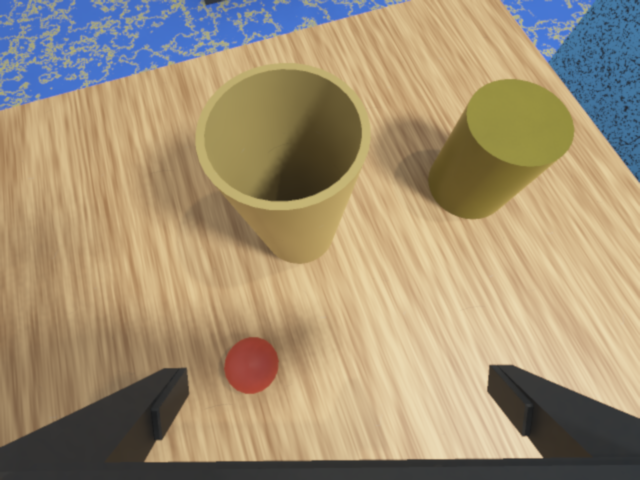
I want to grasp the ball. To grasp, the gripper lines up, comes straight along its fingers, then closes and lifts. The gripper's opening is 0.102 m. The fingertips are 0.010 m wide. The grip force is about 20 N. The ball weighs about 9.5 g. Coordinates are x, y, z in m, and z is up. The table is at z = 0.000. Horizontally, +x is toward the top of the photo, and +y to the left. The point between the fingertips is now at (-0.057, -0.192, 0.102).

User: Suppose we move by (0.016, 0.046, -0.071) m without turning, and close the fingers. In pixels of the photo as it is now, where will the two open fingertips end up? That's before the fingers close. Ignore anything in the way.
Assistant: (155, 342) and (339, 340)

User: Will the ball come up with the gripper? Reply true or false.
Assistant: false
